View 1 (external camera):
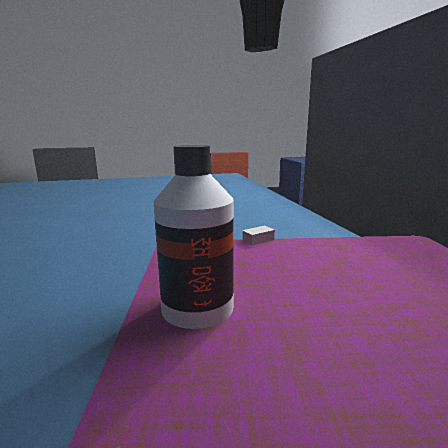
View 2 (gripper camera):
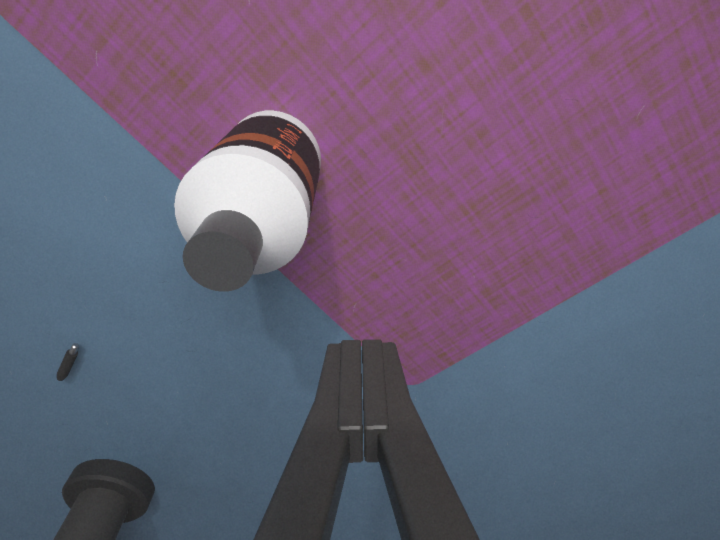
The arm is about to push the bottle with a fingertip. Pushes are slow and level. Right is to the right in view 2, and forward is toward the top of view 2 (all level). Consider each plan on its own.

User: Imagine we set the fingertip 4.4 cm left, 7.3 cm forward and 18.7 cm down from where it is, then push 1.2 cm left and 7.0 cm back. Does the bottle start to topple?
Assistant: No.

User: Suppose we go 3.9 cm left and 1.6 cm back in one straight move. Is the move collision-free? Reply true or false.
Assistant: true
